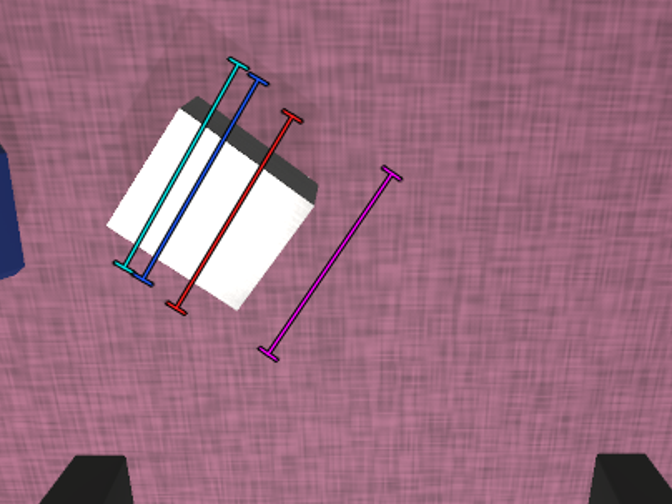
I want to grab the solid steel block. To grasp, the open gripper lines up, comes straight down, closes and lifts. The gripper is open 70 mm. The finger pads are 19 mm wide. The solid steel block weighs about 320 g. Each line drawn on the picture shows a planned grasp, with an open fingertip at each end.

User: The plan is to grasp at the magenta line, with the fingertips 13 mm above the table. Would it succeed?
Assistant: No
